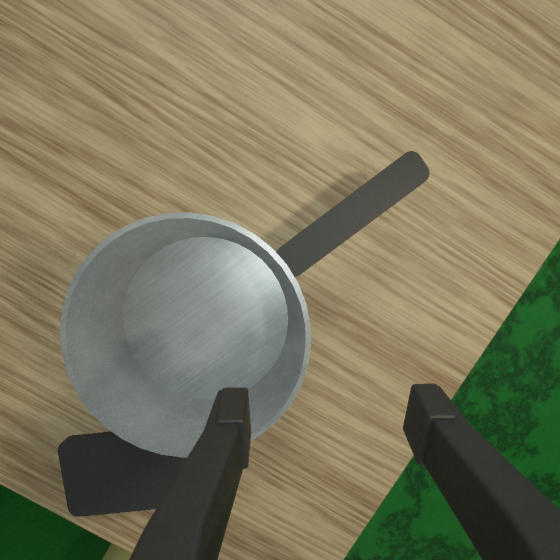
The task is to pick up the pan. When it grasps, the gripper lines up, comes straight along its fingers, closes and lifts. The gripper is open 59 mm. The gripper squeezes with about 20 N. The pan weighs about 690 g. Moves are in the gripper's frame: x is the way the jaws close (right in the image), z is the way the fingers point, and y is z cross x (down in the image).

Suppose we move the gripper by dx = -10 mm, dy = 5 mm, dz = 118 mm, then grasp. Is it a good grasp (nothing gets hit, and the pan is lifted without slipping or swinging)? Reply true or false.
false
